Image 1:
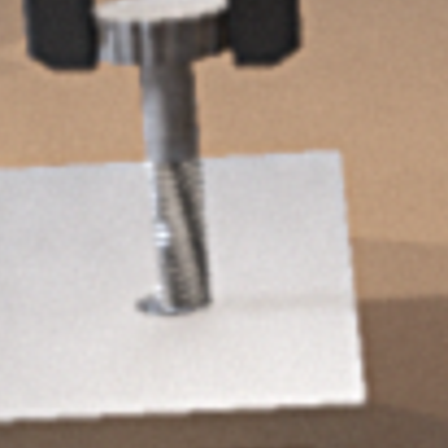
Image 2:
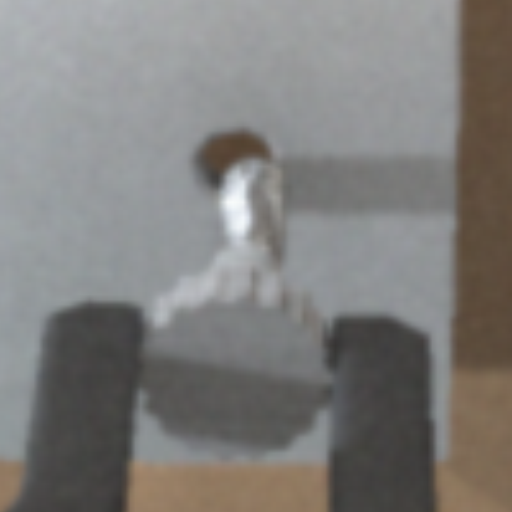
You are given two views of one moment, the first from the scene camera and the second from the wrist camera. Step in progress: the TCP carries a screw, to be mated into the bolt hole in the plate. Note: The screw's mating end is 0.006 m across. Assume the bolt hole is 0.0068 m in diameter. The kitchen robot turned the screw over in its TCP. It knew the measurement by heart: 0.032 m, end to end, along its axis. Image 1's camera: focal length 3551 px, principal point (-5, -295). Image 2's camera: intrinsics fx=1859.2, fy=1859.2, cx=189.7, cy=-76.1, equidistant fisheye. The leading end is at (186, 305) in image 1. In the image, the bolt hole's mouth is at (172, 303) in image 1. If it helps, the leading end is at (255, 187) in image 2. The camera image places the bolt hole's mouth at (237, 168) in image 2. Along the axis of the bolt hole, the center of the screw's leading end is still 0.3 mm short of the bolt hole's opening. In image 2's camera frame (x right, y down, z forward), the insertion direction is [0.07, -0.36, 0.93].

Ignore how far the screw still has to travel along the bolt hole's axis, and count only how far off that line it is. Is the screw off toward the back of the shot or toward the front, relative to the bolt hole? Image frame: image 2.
Toward the back
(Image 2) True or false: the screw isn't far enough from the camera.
False
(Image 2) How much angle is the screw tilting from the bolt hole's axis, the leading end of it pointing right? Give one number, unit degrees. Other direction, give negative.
+1.1
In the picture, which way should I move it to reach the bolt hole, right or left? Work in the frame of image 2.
left
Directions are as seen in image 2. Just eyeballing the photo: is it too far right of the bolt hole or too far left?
It's too far right.
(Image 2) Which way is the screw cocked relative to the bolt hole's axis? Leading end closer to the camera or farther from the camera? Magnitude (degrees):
2.7° farther
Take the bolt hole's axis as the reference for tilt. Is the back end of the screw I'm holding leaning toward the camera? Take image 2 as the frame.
Yes.
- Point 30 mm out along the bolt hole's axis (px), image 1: (152, 26)
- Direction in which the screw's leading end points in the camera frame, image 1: [0.09, 0.99, 0.10]
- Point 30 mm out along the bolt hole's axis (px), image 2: (220, 361)
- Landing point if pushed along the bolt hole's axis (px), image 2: (255, 185)
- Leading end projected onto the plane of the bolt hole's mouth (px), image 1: (186, 307)
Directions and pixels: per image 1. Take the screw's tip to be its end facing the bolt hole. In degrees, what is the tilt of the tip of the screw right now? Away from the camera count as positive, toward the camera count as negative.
-2.8°
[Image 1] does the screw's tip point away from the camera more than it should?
no
